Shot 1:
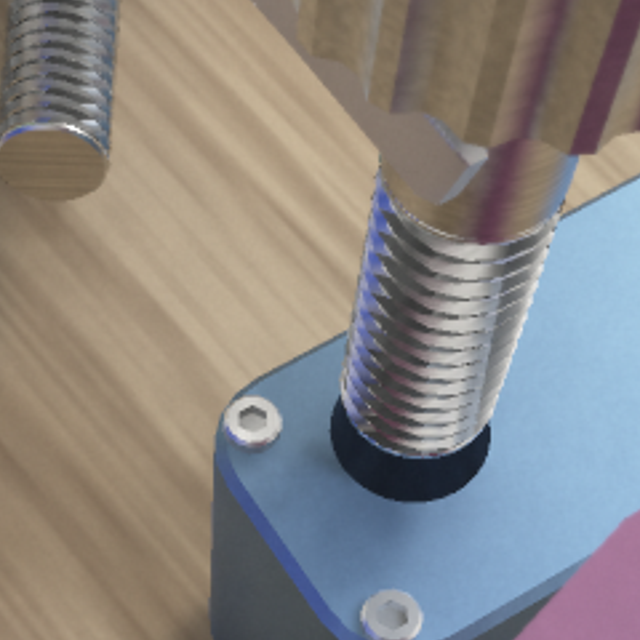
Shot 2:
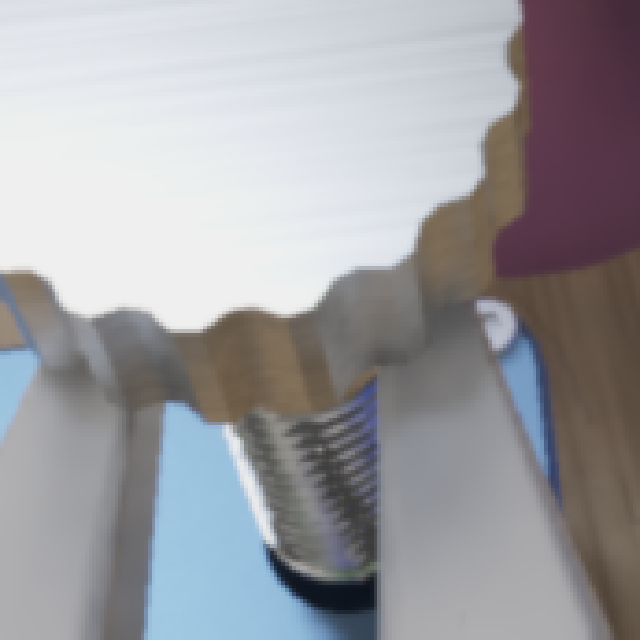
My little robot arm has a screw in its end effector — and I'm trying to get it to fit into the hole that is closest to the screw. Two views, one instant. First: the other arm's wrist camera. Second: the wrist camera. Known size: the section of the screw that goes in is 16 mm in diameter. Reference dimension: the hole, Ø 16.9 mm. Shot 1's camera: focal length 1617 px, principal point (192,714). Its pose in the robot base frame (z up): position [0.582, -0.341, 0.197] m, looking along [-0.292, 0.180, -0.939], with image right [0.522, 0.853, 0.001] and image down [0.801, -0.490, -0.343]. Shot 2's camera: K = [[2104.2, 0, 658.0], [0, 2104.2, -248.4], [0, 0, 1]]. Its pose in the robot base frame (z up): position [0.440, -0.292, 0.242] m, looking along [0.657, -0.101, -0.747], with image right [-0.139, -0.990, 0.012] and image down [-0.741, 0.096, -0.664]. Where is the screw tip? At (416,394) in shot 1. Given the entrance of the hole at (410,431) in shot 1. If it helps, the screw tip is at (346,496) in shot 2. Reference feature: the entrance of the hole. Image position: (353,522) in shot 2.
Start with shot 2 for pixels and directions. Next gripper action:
It's lined up and straight, so guide it straight in.
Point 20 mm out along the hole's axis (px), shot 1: (437,322)
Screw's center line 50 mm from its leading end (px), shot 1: (511,23)
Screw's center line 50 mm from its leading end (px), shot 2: (273,224)
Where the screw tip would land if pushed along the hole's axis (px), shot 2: (353,526)
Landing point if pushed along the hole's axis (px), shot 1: (408,428)
